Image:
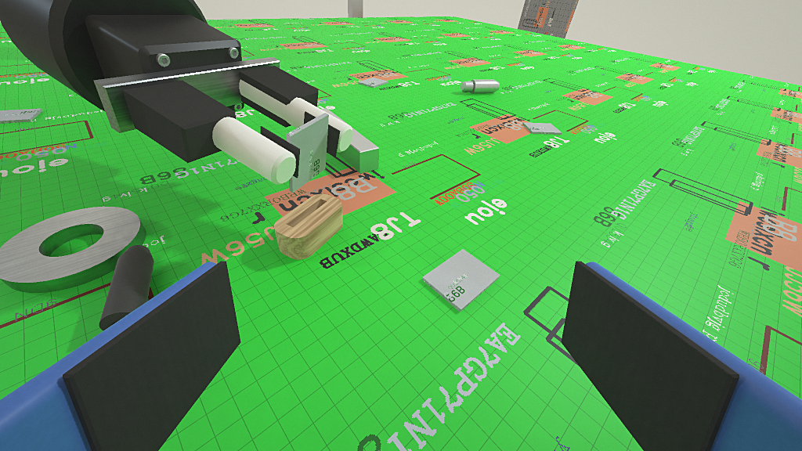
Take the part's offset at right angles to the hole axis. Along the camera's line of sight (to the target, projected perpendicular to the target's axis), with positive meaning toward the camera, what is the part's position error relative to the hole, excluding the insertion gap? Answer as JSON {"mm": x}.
{"mm": -3.9}
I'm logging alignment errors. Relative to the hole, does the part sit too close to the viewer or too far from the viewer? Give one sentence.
It sits too far from the viewer.
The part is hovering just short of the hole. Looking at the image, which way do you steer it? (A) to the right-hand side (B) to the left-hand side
B
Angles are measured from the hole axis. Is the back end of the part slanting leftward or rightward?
It slants rightward.
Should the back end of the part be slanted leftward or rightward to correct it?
It should be slanted leftward.
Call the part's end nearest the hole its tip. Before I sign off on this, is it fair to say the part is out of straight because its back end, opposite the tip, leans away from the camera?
No
